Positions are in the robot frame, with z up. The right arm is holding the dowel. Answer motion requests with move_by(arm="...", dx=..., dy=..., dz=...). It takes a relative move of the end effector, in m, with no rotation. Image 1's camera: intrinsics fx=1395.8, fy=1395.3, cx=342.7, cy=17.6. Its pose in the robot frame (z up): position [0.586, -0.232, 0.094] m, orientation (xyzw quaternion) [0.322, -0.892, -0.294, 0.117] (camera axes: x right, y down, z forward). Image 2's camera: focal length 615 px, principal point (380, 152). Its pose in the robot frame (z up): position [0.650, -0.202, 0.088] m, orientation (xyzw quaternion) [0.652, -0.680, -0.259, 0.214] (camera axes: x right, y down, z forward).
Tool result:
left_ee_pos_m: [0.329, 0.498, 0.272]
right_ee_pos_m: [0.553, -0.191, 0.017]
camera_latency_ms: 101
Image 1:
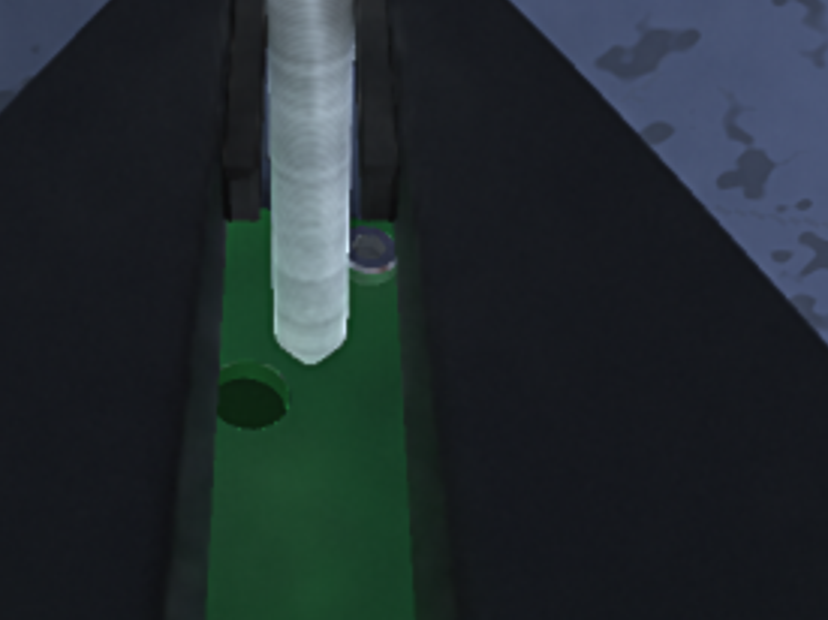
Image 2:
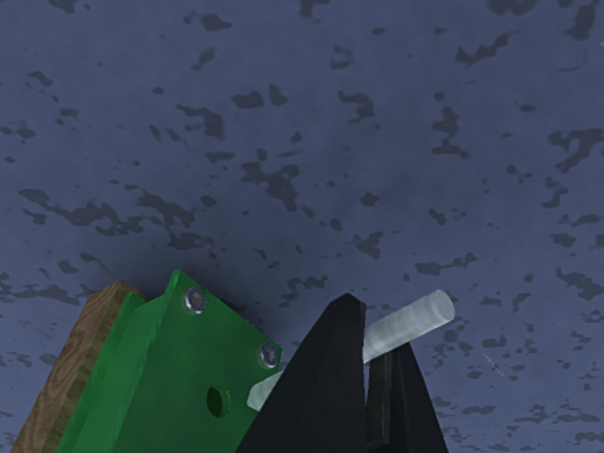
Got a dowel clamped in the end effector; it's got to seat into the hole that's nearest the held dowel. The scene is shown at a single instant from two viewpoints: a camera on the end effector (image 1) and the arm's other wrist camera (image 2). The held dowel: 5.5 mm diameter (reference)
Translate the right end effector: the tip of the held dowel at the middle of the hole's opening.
move_by(arm="right", dx=0.001, dy=0.006, dz=0.000)
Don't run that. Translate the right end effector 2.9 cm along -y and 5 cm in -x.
move_by(arm="right", dx=-0.050, dy=-0.029, dz=0.000)
